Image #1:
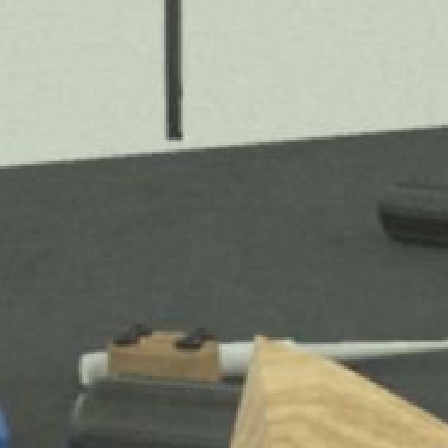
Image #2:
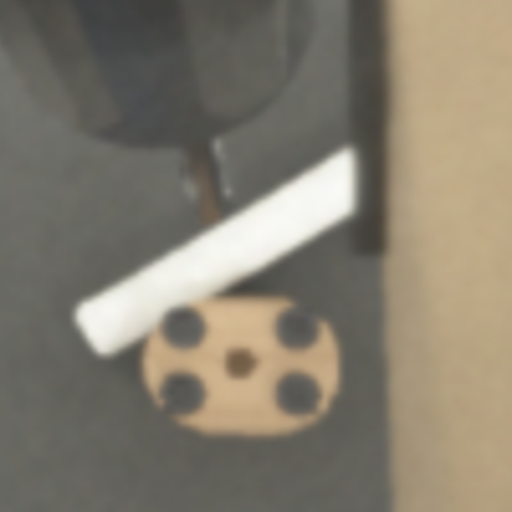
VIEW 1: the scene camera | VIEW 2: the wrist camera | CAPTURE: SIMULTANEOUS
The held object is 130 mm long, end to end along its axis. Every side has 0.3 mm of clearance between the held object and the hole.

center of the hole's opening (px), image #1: (163, 340)
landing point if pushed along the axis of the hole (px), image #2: (235, 275)
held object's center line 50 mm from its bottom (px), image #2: (181, 91)
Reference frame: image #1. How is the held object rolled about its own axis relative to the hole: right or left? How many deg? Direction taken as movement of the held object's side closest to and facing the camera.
Hard to tell from this view: somewhere between 18° left and 22° right. I'd look again from closer, or from another side.
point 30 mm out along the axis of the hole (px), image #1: (160, 212)
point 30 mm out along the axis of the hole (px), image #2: (226, 335)
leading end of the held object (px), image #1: (173, 140)
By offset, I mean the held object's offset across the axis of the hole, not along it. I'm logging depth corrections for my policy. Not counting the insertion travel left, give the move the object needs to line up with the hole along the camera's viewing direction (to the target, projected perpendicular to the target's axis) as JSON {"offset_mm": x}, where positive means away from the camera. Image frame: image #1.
{"offset_mm": -11.8}
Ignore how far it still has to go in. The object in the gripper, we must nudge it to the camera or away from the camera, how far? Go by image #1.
To the camera, 11.8 mm.
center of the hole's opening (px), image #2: (239, 362)
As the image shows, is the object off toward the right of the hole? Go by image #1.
Yes
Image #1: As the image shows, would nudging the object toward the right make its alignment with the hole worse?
Yes
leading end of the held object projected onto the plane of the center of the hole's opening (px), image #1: (178, 329)
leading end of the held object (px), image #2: (213, 210)
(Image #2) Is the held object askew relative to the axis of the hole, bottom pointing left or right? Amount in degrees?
left, 1°
